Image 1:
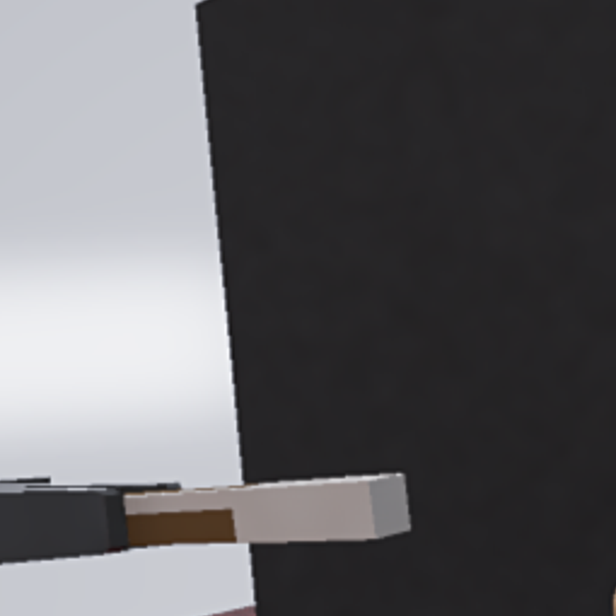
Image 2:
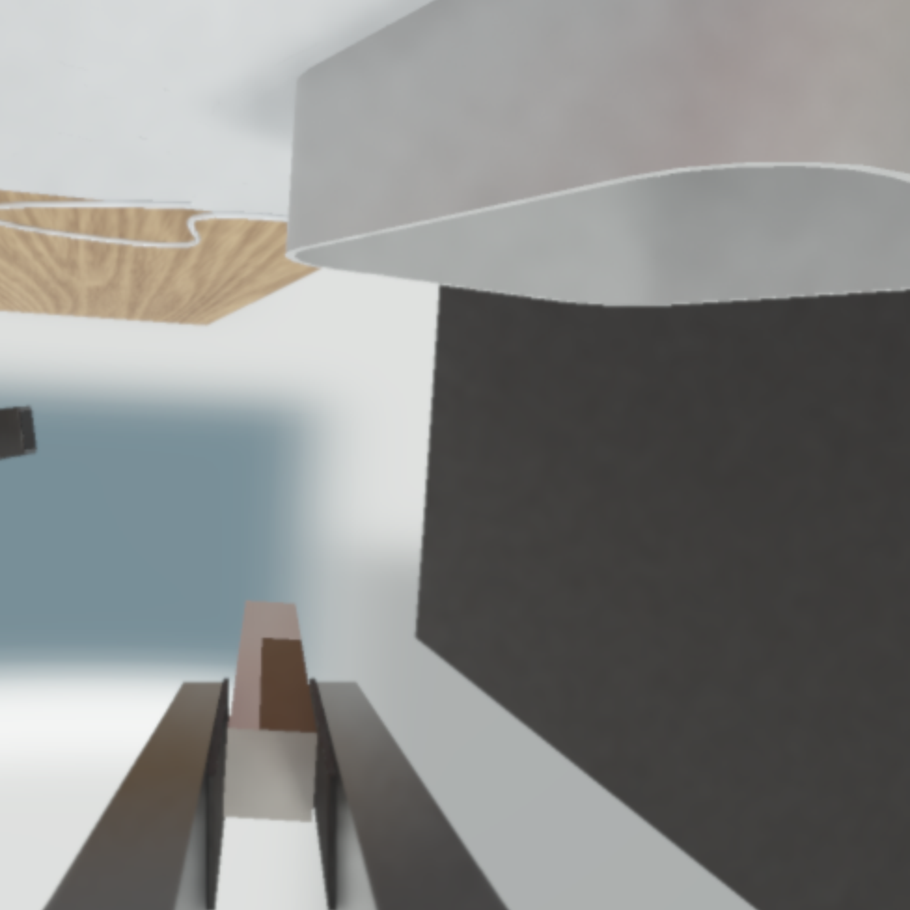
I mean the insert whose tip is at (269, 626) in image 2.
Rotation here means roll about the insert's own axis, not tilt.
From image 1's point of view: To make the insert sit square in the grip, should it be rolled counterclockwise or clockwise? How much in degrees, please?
3° clockwise
